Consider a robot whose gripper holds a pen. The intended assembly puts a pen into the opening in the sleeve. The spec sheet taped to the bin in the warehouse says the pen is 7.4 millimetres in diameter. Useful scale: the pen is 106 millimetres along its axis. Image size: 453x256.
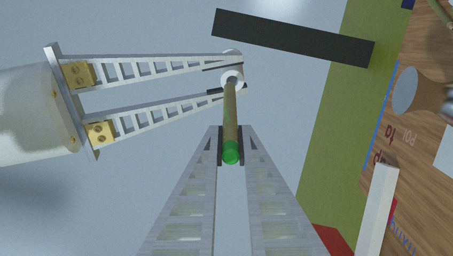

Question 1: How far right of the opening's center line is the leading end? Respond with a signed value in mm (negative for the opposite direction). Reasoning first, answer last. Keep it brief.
Leading end at (229, 81), opening at (232, 81)
Gap along the axis ≈ 0.2 mm
Pushed straight in, it lands at (229, 81)
Its miss has a component of 3.1 px left
Scale that way ≈ 1.5 px/mm
Offset = 3.1 / 1.5 = 2.1 mm
Answer: -2.1

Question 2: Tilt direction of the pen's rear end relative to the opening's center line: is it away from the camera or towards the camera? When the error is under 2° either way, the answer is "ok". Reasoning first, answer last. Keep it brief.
Leading end at (229, 81)
50 mm back along its center line: (229, 109)
If it were straight, that would be at (230, 114)
The difference has a component of 5.4 px towards the camera
At about 1.65 px/mm, that's 5.4 / 1.65 = 3.3 mm
Its rear end leans asin(3.3 / 50) = 4° that way, so its leading end points away from the camera
Answer: Towards
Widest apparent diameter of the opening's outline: 12 px
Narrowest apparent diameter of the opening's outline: 11 px
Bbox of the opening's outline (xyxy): [226, 75, 238, 87]
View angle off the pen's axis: 17°
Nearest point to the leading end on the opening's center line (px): (232, 81)
